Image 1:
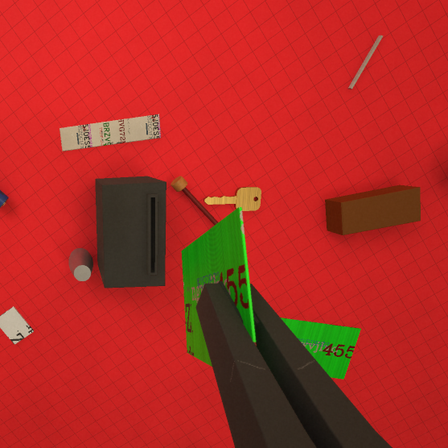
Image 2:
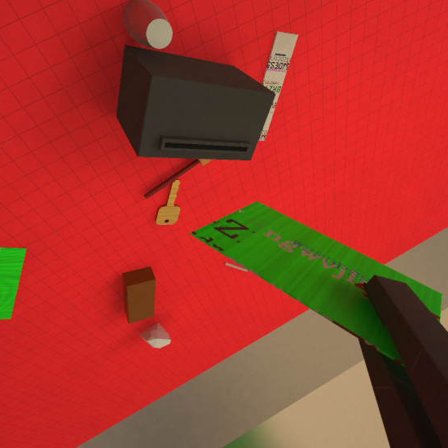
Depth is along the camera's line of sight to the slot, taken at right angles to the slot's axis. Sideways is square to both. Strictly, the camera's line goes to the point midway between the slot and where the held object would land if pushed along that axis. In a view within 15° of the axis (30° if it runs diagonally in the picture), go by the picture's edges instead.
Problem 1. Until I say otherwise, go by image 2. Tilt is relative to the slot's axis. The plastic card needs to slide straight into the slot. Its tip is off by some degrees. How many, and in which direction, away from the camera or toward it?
16.8 degrees, toward the camera.
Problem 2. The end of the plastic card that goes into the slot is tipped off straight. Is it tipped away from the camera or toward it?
toward
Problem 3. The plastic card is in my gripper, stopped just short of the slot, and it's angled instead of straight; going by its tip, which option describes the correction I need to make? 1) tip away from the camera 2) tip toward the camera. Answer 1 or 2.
1
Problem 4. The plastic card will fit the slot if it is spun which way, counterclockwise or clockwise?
counterclockwise
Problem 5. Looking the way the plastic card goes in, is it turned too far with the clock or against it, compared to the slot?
With it
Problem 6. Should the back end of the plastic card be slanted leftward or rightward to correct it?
It should be slanted leftward.
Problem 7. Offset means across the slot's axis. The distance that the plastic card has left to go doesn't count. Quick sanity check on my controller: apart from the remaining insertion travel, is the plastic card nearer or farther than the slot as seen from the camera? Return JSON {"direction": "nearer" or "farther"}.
{"direction": "nearer"}
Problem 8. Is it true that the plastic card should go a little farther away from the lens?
Yes
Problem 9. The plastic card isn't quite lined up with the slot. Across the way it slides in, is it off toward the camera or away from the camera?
toward
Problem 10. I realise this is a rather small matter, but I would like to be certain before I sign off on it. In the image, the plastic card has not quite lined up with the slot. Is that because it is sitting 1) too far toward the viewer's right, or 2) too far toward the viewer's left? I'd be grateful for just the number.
2
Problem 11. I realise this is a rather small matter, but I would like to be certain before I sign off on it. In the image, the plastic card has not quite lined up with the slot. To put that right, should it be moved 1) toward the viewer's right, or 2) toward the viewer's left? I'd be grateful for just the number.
1
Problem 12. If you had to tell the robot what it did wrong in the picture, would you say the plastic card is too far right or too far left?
I'd say it's too far left.
